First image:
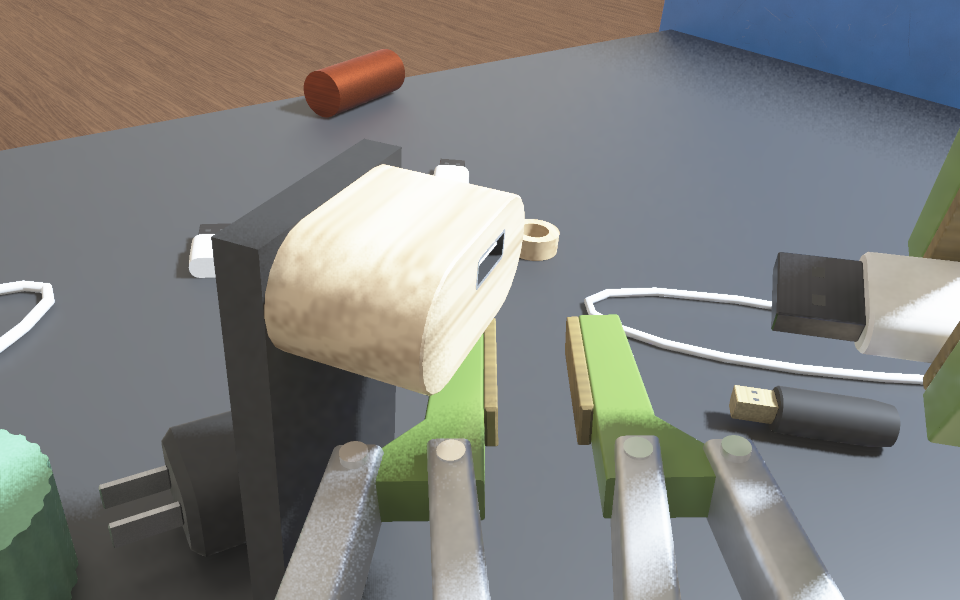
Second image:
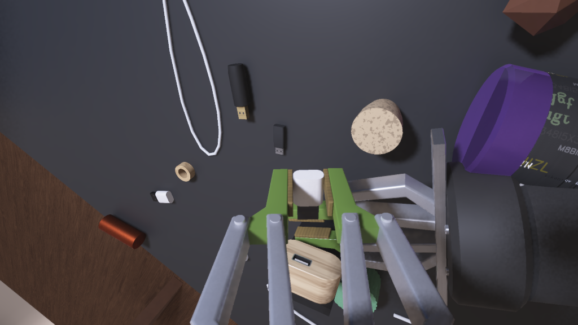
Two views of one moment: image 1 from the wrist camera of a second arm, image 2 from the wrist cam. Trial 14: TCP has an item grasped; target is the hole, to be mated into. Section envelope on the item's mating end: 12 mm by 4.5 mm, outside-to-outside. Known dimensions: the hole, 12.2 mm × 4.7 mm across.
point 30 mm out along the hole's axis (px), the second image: (308, 228)
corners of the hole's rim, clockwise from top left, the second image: (294, 254), (311, 260), (309, 266), (292, 259)

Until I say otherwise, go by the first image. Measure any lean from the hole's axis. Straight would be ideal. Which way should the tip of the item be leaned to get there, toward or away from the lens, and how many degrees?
Away from the lens, 3°

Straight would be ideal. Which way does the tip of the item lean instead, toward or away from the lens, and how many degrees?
Toward the lens, 3°
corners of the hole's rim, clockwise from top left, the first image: (504, 231), (501, 255), (476, 287), (478, 262)
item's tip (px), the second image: (307, 217)
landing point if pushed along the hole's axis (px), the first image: (494, 223)
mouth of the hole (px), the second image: (301, 260)

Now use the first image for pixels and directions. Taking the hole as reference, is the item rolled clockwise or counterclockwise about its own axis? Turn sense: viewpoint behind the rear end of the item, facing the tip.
counterclockwise

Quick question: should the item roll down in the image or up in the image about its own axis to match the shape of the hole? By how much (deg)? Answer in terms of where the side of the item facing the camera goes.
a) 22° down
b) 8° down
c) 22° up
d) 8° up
c
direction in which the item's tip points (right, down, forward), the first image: [-0.97, -0.13, 0.22]

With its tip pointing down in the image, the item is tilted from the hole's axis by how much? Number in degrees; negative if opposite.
+7

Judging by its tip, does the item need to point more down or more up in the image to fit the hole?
up

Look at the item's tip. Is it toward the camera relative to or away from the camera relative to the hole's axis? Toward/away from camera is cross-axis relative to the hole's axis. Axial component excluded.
toward

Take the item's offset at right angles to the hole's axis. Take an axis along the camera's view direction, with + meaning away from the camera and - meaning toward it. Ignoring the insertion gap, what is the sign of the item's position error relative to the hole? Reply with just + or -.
-
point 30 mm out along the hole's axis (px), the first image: (667, 303)
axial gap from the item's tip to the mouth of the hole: 44.8 mm
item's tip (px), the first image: (774, 290)
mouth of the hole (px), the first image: (490, 258)
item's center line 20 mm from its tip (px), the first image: (920, 308)
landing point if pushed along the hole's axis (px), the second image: (298, 267)

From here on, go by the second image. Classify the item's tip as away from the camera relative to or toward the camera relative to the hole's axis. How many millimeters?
toward, 6.4 mm

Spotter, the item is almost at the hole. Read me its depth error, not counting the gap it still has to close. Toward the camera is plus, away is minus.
+6.4 mm
